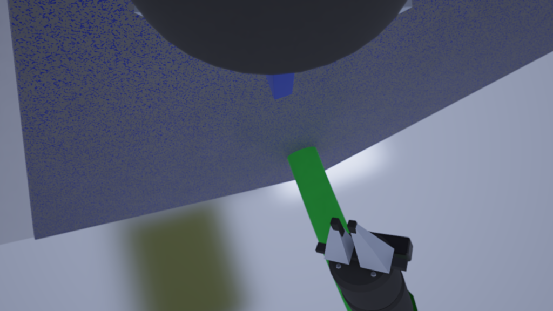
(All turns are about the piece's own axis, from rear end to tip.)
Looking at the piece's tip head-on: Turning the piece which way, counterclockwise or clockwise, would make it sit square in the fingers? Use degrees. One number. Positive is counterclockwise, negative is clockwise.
18
